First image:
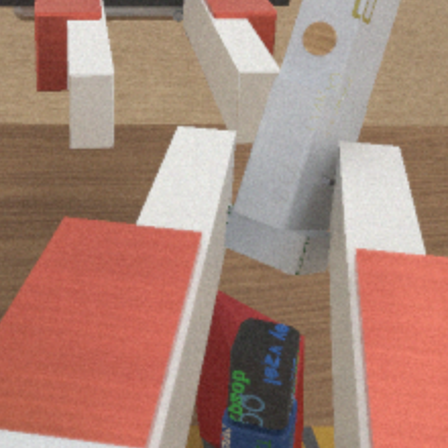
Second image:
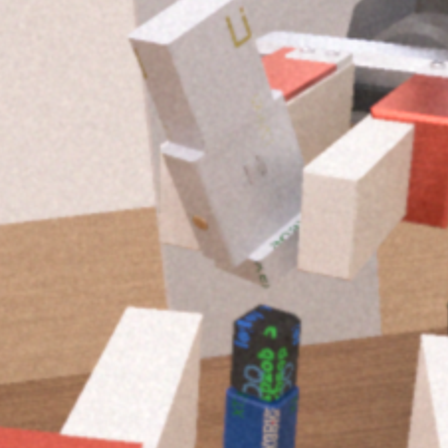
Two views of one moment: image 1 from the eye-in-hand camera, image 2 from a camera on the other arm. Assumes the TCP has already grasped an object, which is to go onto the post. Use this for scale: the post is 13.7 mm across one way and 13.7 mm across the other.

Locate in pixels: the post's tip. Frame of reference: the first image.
(266, 335)
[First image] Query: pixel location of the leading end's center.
(271, 257)
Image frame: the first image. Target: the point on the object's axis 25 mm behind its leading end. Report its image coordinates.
(306, 147)
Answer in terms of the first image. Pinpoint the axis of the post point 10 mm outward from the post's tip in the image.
(269, 297)
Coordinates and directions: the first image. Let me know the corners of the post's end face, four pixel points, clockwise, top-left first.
(248, 317), (294, 326), (285, 355), (237, 345)
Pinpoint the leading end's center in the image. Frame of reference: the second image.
(268, 253)
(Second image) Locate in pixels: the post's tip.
(268, 315)
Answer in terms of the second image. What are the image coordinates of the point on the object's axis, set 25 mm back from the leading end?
(238, 167)
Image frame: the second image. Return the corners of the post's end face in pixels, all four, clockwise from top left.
(238, 317), (260, 303), (296, 314), (276, 328)
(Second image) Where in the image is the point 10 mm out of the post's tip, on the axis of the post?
(270, 278)
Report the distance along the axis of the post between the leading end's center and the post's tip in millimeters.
18 mm
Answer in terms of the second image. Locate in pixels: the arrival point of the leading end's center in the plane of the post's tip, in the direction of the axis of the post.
(264, 321)
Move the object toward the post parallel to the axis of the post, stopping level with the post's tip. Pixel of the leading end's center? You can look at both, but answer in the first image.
(265, 325)
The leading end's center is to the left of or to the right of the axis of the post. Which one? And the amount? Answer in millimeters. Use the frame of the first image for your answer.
0 mm
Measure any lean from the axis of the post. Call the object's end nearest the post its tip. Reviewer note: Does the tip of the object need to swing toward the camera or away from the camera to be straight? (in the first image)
The tip needs to swing 21° away from the camera.
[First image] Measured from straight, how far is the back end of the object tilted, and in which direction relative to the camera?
21°, away from the camera
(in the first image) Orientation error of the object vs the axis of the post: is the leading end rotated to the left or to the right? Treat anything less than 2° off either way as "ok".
Left
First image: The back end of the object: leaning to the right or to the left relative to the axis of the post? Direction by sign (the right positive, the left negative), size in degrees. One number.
+13
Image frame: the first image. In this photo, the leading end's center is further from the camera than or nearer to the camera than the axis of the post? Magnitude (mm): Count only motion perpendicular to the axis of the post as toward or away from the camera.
4 mm further
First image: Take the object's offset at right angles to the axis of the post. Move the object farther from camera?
No
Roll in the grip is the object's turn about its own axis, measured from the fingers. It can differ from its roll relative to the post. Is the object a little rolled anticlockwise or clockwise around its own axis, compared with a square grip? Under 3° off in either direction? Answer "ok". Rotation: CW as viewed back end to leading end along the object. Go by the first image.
Clockwise
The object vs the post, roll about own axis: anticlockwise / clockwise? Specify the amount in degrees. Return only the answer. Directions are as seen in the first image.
17° clockwise
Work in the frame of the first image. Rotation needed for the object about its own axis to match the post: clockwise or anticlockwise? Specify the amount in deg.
17° anticlockwise
